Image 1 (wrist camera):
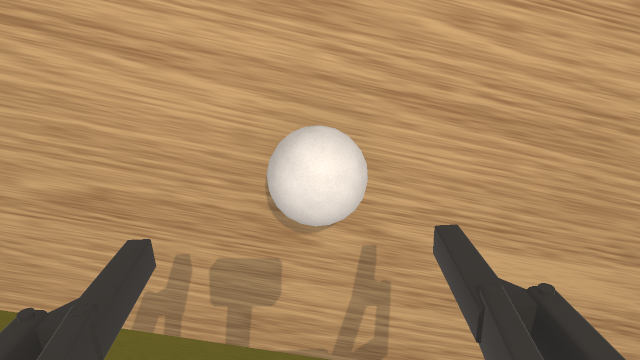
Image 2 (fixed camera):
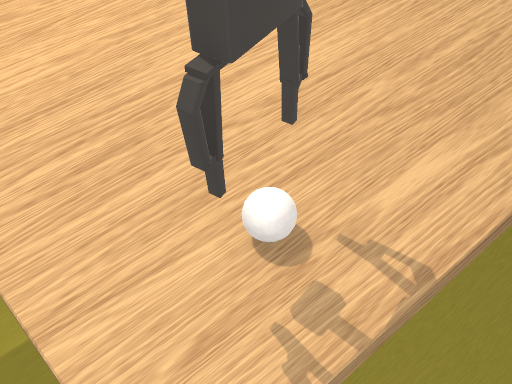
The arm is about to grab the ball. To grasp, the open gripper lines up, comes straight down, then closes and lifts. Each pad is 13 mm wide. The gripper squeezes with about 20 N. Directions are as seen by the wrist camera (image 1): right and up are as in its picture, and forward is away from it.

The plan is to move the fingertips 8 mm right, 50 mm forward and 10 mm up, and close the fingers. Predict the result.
The fingers miss it, and close on air.

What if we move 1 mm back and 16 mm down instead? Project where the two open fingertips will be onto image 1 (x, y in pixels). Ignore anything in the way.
(152, 296) and (434, 282)

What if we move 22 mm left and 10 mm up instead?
(96, 226) and (376, 213)

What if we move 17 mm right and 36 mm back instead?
(165, 271) and (516, 255)

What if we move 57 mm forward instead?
(194, 235) and (405, 225)

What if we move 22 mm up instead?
(153, 197) and (433, 184)

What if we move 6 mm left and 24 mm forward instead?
(161, 244) and (407, 232)

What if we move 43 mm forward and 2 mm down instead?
(186, 242) and (411, 231)

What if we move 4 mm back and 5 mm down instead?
(149, 269) and (436, 255)
